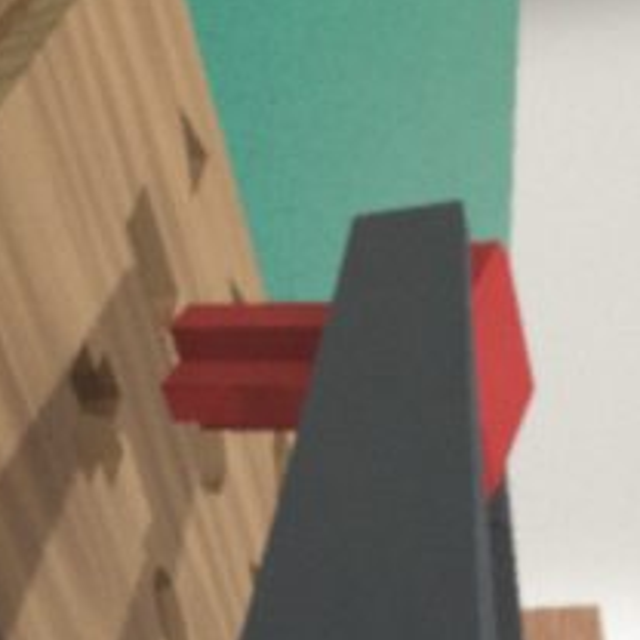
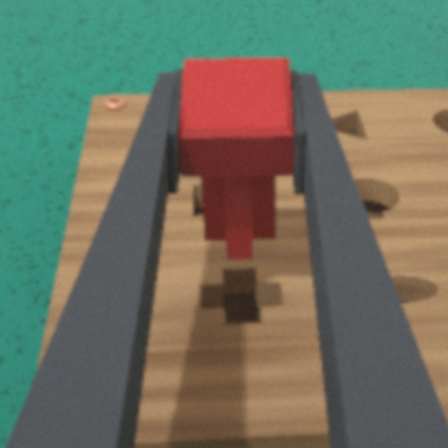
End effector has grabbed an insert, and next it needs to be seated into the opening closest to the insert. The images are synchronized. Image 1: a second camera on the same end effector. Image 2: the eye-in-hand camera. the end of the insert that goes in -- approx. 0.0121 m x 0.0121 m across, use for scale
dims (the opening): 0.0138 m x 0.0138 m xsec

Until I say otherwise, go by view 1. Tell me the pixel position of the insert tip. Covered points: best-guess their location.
(194, 367)
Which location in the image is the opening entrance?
(98, 415)
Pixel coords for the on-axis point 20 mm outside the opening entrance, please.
(301, 387)
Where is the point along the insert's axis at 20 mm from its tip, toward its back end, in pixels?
(380, 367)
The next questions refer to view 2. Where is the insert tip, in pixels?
(240, 229)
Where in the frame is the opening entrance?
(241, 294)
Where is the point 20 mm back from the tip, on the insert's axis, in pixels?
(237, 146)
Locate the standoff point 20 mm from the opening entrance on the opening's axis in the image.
(243, 189)
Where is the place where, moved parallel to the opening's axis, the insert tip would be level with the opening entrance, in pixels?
(239, 272)
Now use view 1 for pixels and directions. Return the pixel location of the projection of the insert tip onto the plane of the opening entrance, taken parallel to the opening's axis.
(111, 379)
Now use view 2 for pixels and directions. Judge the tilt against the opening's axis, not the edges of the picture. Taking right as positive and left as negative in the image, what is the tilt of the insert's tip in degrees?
2°
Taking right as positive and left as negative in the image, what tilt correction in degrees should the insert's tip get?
-2°
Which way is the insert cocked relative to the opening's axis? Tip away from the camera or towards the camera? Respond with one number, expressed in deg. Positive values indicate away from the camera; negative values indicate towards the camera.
+17
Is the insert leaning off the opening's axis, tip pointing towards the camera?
no
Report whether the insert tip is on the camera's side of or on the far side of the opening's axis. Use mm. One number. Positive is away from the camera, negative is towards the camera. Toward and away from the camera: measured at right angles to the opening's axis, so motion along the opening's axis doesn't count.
+5.7
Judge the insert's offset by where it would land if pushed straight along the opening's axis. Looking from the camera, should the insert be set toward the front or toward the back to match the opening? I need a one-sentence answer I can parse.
It should be set toward the front.
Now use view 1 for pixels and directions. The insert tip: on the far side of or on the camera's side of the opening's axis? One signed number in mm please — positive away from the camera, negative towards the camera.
+4.7
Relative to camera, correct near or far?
Near
